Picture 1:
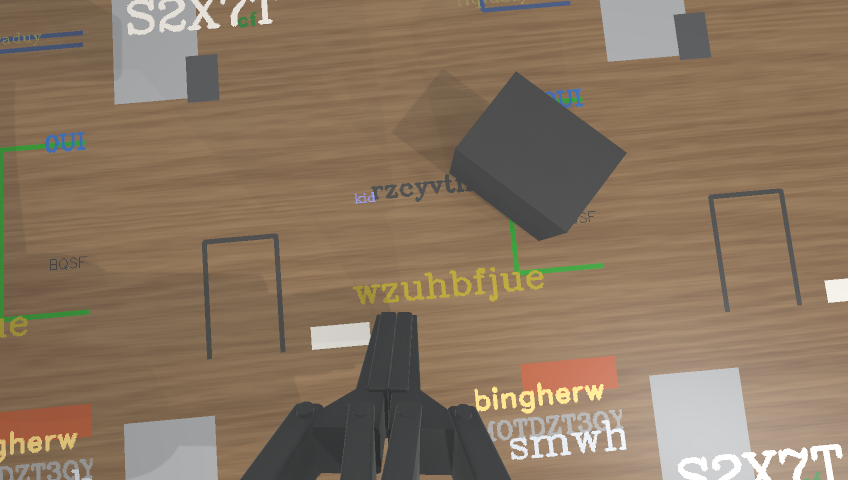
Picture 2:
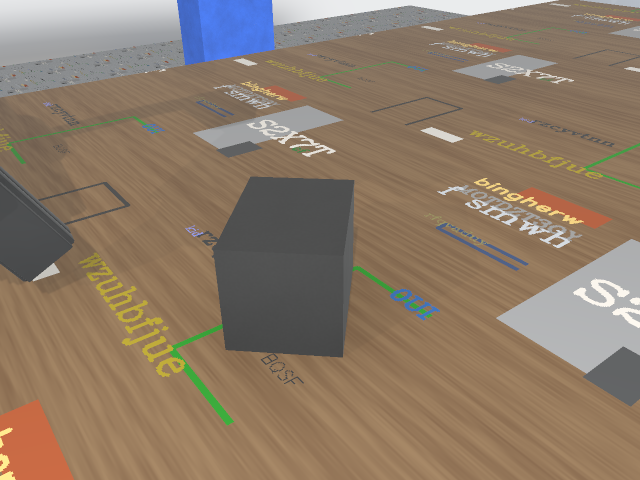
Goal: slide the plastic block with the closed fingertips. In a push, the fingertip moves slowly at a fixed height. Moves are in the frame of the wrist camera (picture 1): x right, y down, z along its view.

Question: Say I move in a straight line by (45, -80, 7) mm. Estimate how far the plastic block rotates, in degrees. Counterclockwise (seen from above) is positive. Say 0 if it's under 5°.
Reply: -51
